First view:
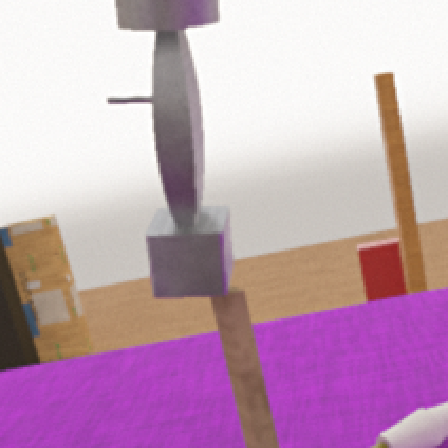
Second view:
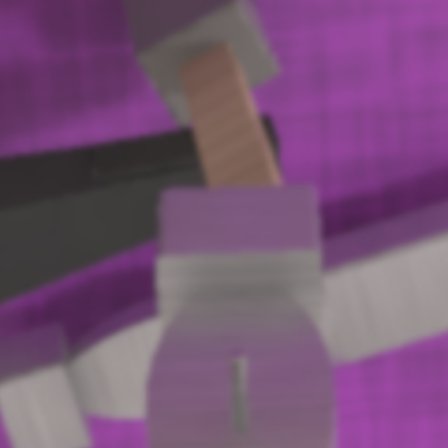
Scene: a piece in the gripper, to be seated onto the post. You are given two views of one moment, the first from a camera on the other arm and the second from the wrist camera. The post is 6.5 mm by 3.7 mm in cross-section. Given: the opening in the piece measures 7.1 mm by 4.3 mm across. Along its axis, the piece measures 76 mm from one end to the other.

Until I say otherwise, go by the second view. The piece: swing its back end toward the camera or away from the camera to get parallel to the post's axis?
toward
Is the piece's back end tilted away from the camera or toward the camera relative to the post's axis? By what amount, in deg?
away, 7°
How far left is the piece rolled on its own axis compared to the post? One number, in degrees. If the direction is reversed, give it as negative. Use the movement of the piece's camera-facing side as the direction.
-26
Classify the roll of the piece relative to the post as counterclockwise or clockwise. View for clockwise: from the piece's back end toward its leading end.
clockwise
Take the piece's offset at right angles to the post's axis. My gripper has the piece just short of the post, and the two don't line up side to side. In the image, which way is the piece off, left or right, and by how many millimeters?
Left, 2 mm
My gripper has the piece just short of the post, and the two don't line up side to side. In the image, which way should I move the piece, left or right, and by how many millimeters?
Right, 2 mm
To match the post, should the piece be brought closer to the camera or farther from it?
Farther
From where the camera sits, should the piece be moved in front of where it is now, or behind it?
behind
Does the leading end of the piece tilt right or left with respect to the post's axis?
right
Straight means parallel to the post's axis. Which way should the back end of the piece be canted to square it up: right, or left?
It should be canted right.
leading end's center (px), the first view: (195, 281)
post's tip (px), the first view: (226, 290)
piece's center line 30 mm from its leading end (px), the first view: (174, 75)
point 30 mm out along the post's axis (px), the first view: (180, 92)
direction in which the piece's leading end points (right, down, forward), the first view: [0.04, 0.88, 0.47]
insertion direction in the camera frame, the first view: [0.20, 0.92, 0.33]
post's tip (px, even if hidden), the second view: (267, 255)
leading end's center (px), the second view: (240, 235)
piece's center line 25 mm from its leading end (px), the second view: (241, 433)
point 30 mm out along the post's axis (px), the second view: (325, 443)
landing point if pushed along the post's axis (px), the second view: (236, 220)
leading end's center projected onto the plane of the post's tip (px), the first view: (199, 299)
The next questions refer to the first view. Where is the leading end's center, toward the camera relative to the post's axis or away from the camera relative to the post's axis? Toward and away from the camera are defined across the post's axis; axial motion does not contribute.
toward
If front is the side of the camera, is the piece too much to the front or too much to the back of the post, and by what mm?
Too much to the front, 2 mm.
